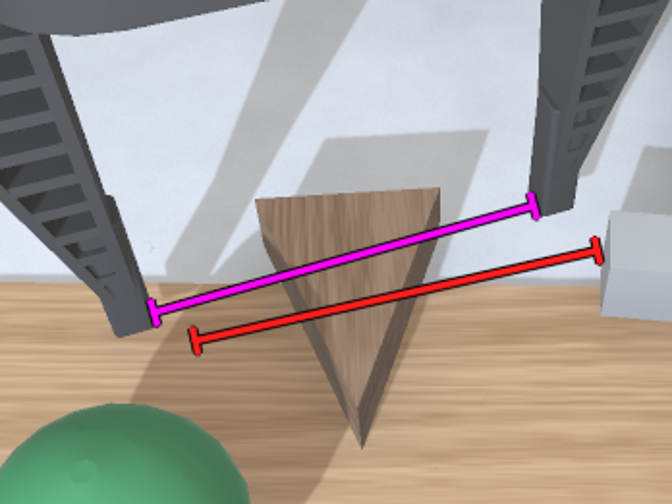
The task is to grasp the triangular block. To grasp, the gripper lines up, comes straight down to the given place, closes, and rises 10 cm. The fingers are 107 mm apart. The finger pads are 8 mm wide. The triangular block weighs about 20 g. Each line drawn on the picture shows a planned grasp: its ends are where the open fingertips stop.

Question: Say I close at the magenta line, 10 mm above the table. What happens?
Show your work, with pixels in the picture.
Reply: Open fingertips: (153, 312) and (533, 205)
Way in: clear.
The fingers overlap it by 9 mm from their tips.
Width at the pads: 43 mm
Once gripped, the pads press on it about 20° from head-on.
Weight: about 20 g
Center of mass: (353, 280), 9 mm horizontally from the middle of where it's gripped
The pads can hold that.
Answer: It's held firmly, and lifts cleanly.
